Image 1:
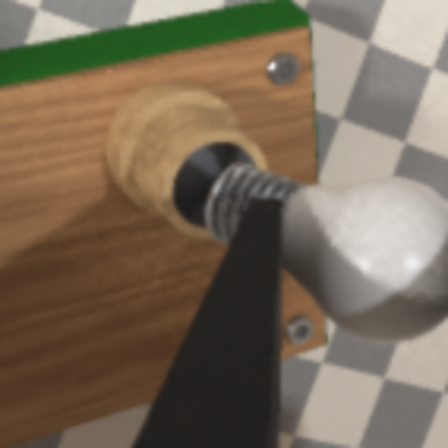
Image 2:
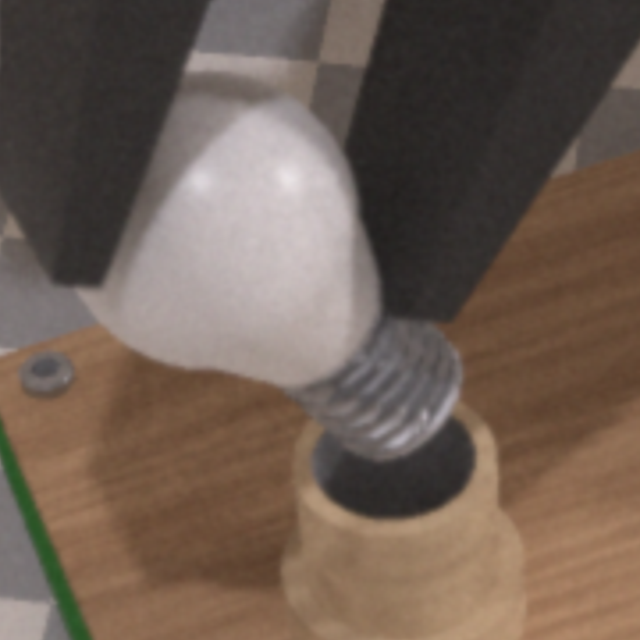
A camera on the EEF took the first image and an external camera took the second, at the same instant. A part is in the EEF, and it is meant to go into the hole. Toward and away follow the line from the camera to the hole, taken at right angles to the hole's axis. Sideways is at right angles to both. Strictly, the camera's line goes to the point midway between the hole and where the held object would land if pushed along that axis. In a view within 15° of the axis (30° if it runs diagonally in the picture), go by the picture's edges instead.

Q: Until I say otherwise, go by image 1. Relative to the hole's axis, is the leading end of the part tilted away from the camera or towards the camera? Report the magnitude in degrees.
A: towards, 25°
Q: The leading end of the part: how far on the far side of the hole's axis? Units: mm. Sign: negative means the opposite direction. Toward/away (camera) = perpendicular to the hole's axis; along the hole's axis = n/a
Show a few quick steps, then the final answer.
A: Image 1: leading end at (228, 201), hole at (215, 185)
Image 2: leading end at (403, 399), hole at (394, 458)
Let g be the gap along the axis, d the offset away from image 1's camera, and s the offset downward in image 1
s ≈ 0.4 mm
In image 1 it looks 2.8 mm out along the axis: 0.53 g + 0.85 d = 2.8
In image 2 it looks 1.1 mm across the axis (right is positive): -0.84 d + 0.55 s = 1.1
Solving: g = 7.0 mm, d = -1.0 mm
Final answer: -1.0
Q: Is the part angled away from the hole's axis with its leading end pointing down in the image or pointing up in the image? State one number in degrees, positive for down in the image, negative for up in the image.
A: +19
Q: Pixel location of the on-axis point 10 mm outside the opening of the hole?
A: (243, 211)
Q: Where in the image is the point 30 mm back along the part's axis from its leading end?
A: (416, 270)
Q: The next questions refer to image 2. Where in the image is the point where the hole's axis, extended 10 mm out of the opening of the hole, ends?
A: (387, 372)
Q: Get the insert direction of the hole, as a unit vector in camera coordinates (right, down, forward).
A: [0.08, 0.73, 0.68]
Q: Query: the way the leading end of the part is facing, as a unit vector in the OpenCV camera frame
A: [0.59, 0.54, 0.60]
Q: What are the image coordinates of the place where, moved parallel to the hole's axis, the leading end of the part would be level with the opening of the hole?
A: (408, 459)
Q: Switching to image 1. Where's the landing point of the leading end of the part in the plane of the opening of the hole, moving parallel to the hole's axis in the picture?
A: (209, 183)
